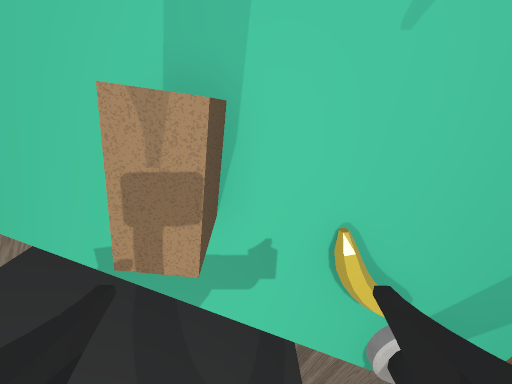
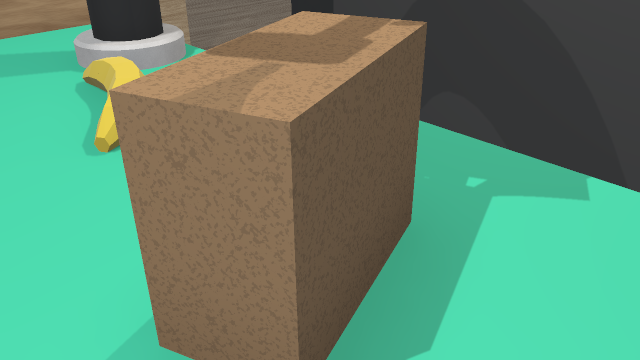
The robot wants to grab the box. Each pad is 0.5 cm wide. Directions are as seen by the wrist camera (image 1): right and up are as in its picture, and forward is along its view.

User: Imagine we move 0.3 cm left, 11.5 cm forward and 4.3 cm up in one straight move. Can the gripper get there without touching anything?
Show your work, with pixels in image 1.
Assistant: Path of the gripper's tip: (246, 289) to (248, 188)
Height above the table: 12.7 cm to 0.4 cm
After 4.2 cm, a finger hits the box at (155, 238).
Answer: No.

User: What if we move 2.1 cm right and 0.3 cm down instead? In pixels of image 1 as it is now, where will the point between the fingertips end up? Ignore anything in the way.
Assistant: (296, 296)

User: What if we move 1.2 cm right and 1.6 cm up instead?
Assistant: (275, 251)
